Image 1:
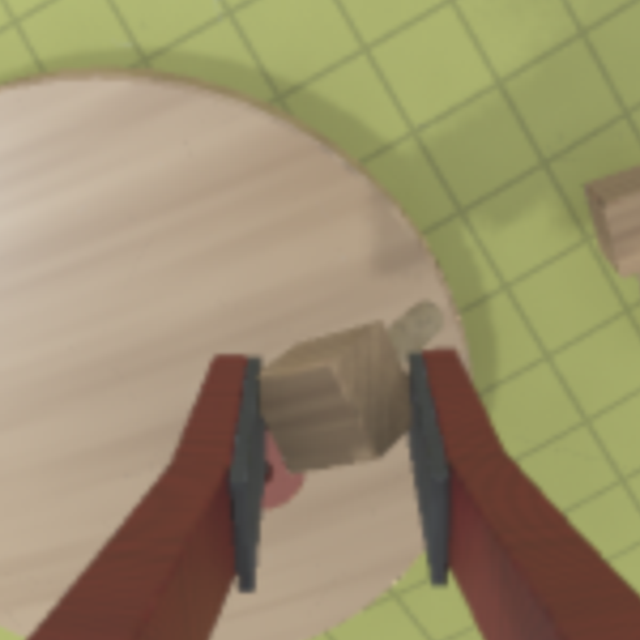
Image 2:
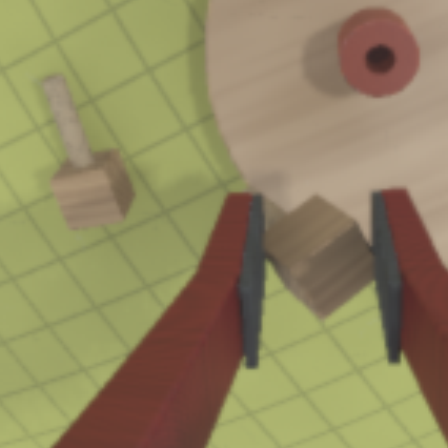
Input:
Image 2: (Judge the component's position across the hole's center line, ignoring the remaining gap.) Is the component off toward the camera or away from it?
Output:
away
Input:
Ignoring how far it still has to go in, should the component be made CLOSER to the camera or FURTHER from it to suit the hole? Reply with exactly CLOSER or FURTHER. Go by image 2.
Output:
CLOSER
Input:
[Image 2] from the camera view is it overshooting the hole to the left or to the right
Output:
to the left
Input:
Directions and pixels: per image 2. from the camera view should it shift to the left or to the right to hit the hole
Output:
to the right
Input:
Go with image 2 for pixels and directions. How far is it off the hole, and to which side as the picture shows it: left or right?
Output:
26.9 mm to the left
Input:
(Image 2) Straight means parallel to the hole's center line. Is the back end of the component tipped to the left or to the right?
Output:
right
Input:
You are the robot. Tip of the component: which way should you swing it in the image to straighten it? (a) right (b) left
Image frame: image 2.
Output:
a
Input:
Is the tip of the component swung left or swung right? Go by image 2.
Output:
It's swung left.
